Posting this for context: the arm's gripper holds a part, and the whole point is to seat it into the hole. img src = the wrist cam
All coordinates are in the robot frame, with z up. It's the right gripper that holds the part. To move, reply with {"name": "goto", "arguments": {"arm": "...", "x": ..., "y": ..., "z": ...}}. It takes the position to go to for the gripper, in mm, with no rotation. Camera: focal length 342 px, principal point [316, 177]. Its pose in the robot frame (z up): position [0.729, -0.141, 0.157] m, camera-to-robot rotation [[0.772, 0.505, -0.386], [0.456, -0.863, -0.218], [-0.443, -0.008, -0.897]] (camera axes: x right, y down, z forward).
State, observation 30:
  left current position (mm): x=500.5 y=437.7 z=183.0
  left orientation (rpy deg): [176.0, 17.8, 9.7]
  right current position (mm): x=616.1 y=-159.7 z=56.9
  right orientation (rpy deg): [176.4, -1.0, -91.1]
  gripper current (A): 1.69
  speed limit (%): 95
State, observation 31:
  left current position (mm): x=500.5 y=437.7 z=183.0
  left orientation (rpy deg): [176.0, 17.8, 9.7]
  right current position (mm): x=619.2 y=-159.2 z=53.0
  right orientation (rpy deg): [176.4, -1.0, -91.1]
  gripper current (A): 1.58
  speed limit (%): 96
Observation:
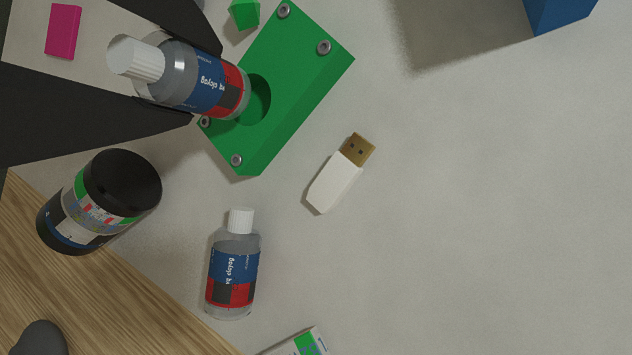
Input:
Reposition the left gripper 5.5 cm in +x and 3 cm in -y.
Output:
{"name": "goto", "arguments": {"arm": "left", "x": 555.5, "y": 407.7, "z": 183.0}}
